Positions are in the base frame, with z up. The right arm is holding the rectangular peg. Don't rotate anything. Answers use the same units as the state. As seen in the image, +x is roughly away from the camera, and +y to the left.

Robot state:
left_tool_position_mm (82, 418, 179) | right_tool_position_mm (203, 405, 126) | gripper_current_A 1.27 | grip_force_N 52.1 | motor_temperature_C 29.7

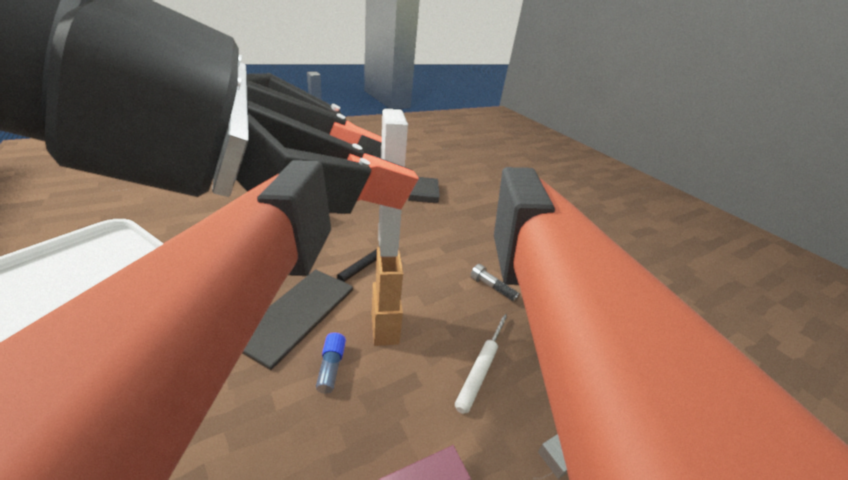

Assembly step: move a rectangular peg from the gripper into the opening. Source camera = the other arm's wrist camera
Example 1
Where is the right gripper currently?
(203, 405, 126)
